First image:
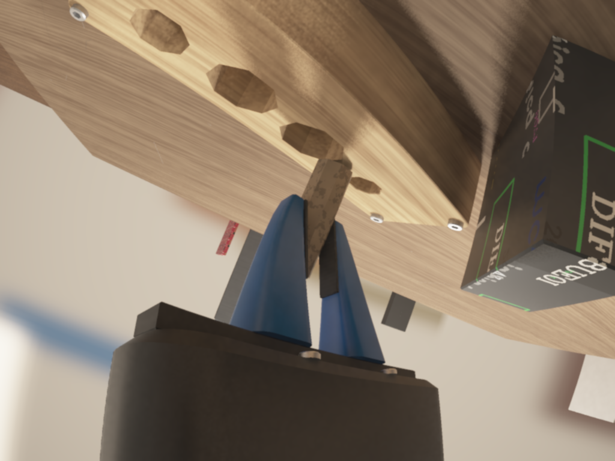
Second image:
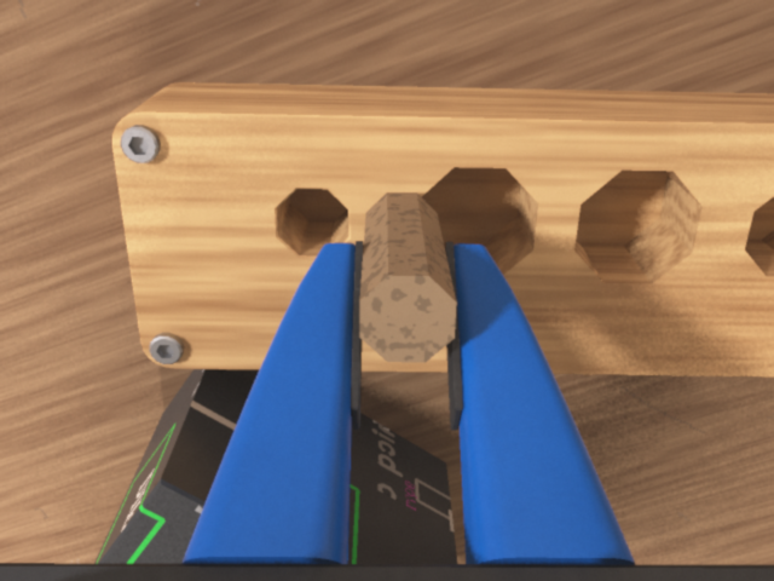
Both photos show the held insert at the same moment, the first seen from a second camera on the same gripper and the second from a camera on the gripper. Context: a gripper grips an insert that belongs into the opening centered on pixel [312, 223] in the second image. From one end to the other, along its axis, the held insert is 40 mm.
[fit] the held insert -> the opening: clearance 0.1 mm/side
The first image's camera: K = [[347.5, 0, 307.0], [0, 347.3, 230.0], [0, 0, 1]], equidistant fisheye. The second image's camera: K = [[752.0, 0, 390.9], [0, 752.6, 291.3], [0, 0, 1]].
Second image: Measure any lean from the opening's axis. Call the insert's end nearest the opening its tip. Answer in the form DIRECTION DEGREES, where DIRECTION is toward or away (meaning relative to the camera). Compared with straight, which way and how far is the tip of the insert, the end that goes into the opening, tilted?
away 2.4

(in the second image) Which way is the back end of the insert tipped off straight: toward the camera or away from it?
The back end is tipped toward the camera.

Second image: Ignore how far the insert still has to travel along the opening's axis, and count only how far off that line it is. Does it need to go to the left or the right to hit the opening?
left

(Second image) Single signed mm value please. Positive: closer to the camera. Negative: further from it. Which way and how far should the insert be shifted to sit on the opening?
-2

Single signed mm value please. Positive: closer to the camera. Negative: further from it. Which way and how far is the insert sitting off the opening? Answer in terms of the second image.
2
